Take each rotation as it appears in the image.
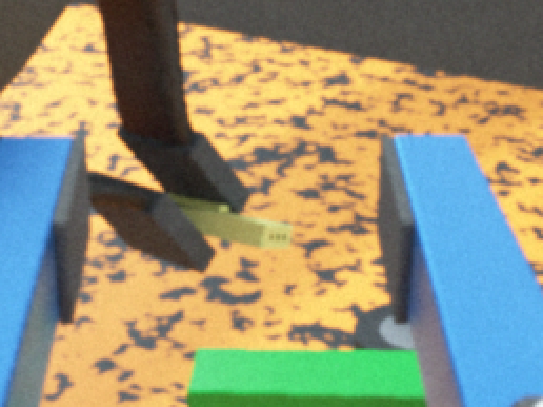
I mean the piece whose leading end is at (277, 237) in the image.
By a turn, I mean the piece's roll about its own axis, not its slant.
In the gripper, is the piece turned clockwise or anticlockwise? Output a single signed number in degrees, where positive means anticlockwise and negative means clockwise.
31

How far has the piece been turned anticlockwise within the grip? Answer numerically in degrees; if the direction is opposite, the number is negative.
31
